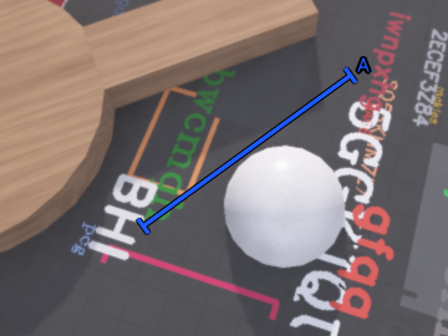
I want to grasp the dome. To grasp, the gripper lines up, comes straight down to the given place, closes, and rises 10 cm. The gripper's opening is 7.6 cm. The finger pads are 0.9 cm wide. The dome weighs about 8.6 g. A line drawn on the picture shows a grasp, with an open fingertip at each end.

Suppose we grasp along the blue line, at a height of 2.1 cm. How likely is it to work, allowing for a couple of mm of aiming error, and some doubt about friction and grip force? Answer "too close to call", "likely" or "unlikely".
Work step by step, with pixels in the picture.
Open fingertips: (143, 226) and (350, 75)
Way in: clear.
Between the pads: nothing. They close 0.5 cm short of it.
Answer: unlikely
